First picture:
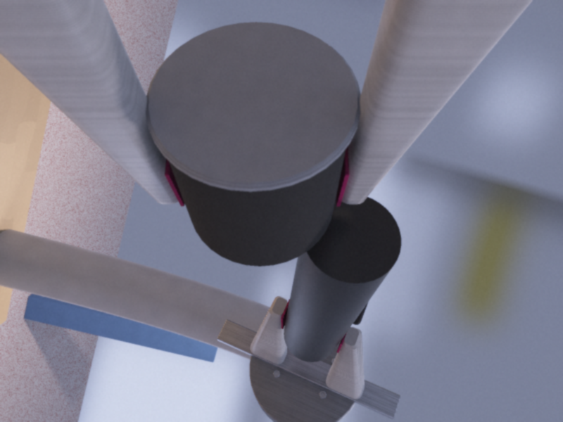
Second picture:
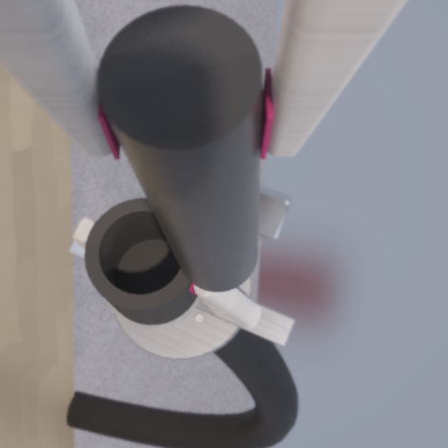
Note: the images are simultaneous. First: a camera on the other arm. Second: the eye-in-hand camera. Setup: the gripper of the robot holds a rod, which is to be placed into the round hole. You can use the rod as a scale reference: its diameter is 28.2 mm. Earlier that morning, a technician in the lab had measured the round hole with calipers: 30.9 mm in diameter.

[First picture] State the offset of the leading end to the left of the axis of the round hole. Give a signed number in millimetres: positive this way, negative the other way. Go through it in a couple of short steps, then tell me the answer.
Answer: Leading end at (352, 236), round hole at (261, 198)
Gap along the axis ≈ 4.5 mm
Pushed straight in, it lands at (354, 229)
Its miss has a component of 95.5 px to the right
Scale that way ≈ 3.57 px/mm
Offset = 95.5 / 3.57 = 26.8 mm
So: -26.8

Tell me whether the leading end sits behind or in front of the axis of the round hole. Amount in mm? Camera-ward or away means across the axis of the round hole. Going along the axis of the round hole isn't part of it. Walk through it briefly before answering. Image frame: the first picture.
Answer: The first picture: leading end at (352, 236), round hole at (261, 198)
The second picture: leading end at (217, 252), round hole at (141, 251)
Let g be the gap along the axis, d the offset away from the first picture's camera, and s the offset to the right in the first picture
s ≈ 26.7 mm
In the first picture it looks 12.5 mm out along the axis: 0.5 g - 0.85 d + 0.17 s = 12.5
In the second picture it looks 23.5 mm across the axis (right is positive): -0.71 d + 0.7 s = 23.5
Solving: g = 4.4 mm, d = -6.8 mm
So: 6.8 mm in front

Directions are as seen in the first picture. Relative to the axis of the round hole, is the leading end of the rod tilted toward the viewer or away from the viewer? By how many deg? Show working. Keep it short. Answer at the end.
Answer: Leading end at (352, 236)
50 mm back along its center line: (329, 290)
If it were straight, that would be at (334, 292)
The difference has a component of 1.3 px away from the viewer
At about 2.53 px/mm, that's 1.3 / 2.53 = 0.5 mm
Its back end leans asin(0.5 / 50) = 1° that way, so its leading end points toward the viewer
So: 1° toward

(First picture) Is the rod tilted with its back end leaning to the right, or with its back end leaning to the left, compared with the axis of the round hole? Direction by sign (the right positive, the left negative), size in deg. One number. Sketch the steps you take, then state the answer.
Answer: Leading end at (352, 236)
50 mm back along its center line: (329, 290)
If it were straight, that would be at (334, 292)
The difference has a component of 5.5 px to the left
At about 2.66 px/mm, that's 5.5 / 2.66 = 2.1 mm
Its back end leans asin(2.1 / 50) = 2° that way, so its leading end points to the right
So: -2
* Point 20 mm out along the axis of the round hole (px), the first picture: (263, 229)
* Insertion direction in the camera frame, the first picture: [0.00, -0.47, -0.88]
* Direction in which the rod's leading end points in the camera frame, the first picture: [0.04, -0.46, -0.89]
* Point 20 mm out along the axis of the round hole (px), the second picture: (134, 236)
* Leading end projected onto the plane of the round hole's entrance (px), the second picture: (217, 255)
